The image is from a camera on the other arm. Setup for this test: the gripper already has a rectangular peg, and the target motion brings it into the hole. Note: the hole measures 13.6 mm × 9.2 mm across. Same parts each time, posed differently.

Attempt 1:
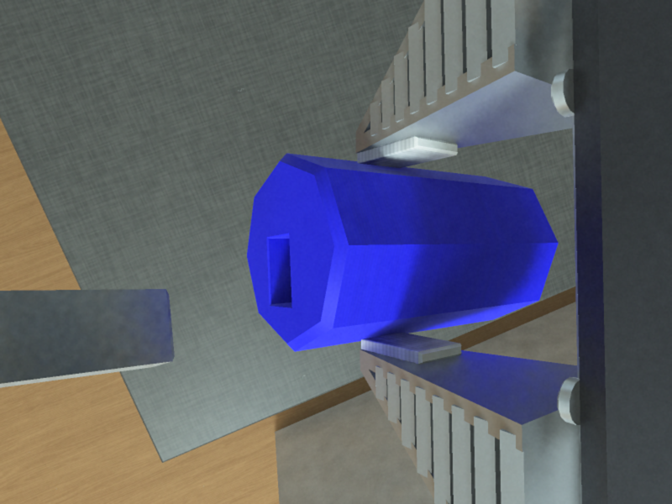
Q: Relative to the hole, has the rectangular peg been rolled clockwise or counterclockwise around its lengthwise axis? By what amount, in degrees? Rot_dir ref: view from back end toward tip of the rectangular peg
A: 14° counterclockwise
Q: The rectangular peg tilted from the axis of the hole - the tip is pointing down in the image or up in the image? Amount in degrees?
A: 3° down
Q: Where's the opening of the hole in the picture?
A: [278, 271]
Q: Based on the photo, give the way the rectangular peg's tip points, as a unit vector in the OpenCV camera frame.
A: [0.69, 0.05, 0.72]

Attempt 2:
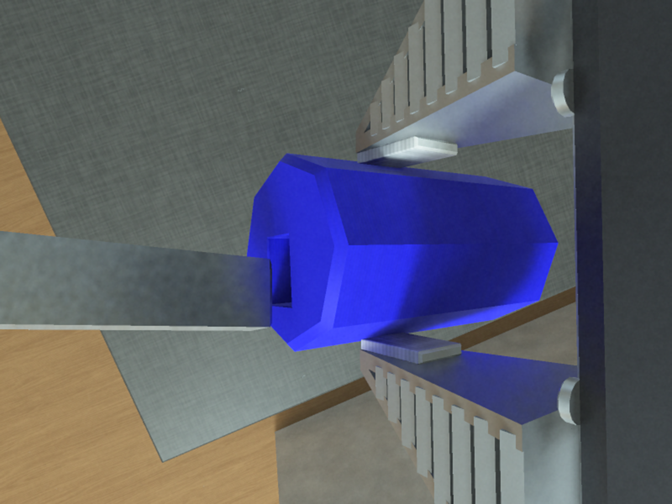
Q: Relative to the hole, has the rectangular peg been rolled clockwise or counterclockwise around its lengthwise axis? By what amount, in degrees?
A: 10° counterclockwise
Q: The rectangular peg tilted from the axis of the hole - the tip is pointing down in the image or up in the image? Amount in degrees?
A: 7° down
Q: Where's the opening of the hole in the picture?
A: [278, 271]
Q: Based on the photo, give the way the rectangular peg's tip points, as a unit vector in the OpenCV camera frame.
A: [0.82, 0.10, 0.56]

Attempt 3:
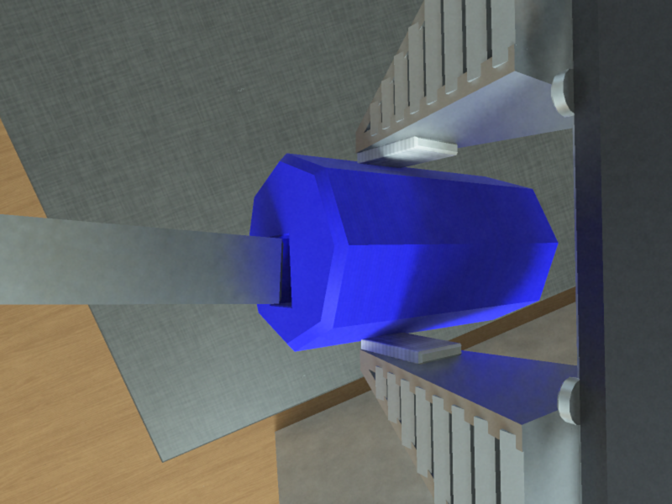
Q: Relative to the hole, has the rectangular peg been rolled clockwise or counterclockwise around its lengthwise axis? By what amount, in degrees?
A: 2° clockwise
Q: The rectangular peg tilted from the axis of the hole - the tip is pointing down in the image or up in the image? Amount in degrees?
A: 5° down
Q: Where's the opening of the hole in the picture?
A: [278, 271]
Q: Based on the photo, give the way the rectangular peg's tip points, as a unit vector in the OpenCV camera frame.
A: [0.83, 0.06, 0.56]

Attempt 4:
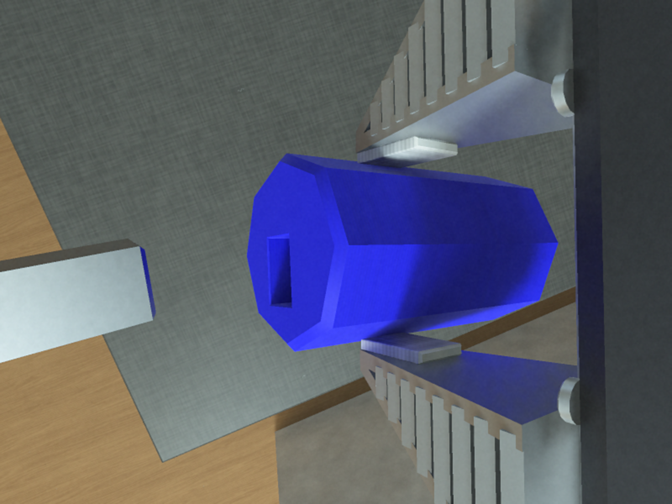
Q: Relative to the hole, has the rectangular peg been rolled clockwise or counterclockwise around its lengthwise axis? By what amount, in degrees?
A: 13° clockwise
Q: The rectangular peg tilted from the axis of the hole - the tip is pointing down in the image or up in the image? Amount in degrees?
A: 11° up
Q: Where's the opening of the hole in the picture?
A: [278, 271]
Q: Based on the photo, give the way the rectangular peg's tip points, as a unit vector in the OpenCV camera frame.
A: [0.81, -0.20, 0.55]

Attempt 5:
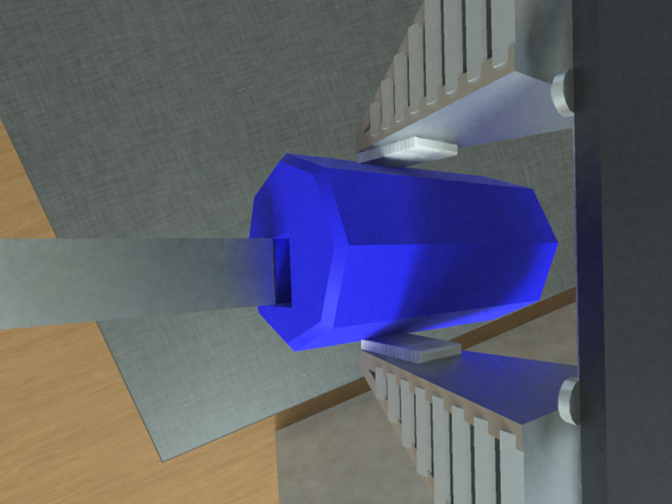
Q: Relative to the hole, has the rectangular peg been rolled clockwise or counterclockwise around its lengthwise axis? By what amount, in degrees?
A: 0°
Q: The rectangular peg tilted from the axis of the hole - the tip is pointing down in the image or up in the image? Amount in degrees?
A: 0°
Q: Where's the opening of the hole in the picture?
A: [278, 271]
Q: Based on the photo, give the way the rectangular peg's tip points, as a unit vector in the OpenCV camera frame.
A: [0.83, -0.02, 0.56]

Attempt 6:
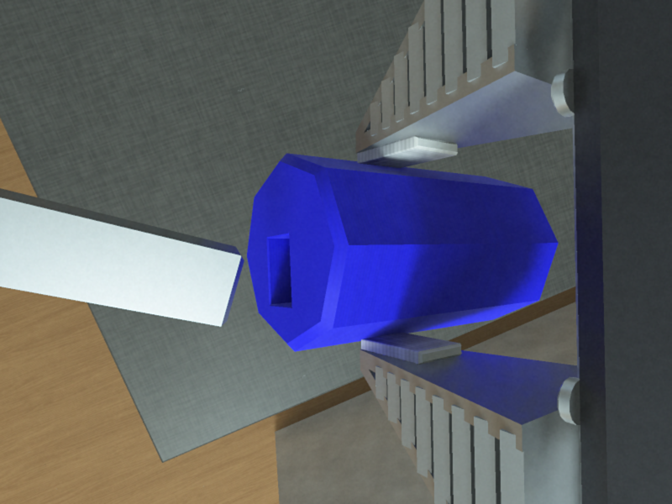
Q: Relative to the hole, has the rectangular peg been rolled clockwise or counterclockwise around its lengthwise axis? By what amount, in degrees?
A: 16° clockwise
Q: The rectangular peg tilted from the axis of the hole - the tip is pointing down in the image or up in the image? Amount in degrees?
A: 16° down
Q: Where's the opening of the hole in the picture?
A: [278, 271]
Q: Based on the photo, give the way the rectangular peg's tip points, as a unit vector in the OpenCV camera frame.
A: [0.90, 0.24, 0.36]

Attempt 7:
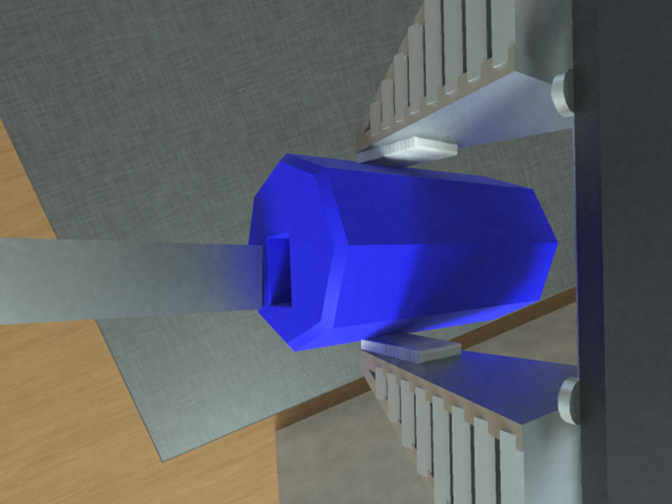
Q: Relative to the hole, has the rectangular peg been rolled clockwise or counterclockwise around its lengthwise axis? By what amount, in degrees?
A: 2° clockwise
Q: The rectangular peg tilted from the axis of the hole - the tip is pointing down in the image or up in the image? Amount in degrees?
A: 2° down
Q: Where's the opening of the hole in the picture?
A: [278, 271]
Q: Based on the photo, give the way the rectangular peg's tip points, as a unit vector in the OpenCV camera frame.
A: [0.82, 0.02, 0.58]
